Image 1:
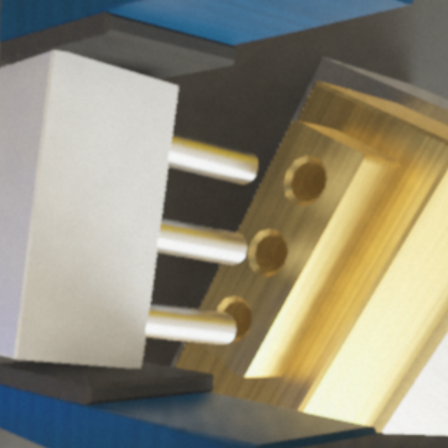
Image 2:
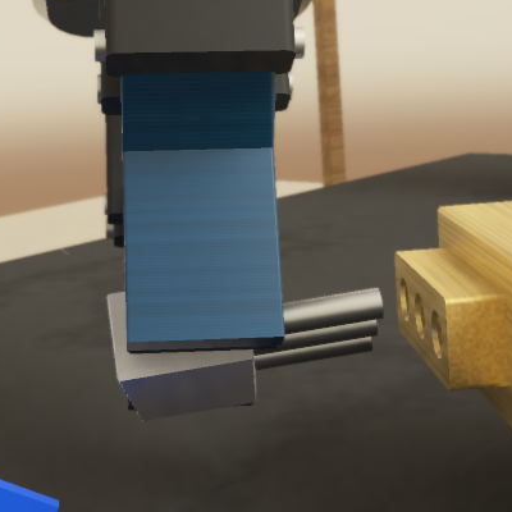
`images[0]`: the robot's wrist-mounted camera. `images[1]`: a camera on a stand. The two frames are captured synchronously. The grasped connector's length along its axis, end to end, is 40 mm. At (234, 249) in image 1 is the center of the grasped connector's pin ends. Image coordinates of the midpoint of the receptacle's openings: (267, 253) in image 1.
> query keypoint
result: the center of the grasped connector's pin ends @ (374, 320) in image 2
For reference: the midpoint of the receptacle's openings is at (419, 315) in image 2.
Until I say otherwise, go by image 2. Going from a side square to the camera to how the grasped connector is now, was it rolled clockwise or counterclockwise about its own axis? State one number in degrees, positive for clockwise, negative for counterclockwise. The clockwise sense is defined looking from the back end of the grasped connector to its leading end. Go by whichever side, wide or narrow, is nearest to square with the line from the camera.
-12
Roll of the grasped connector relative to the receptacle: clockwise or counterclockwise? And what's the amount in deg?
counterclockwise, 27°
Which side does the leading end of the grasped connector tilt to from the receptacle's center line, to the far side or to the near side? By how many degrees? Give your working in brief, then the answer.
If it were straight, the grasped connector would be seen about 81° from end-on
It's seen about 83° from end-on
Its back end leans 83 - 81 = 2° to the far side, so its leading end points to the near side
Answer: near side, 2°
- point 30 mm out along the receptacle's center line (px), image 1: (123, 238)
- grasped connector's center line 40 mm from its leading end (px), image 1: (7, 207)
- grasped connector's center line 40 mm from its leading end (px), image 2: (127, 362)
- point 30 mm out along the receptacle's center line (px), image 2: (233, 331)
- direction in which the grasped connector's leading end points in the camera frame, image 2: [0.99, -0.16, 0.03]
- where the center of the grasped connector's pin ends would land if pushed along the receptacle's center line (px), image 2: (419, 317)
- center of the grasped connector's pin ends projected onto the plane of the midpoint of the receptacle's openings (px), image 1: (266, 252)
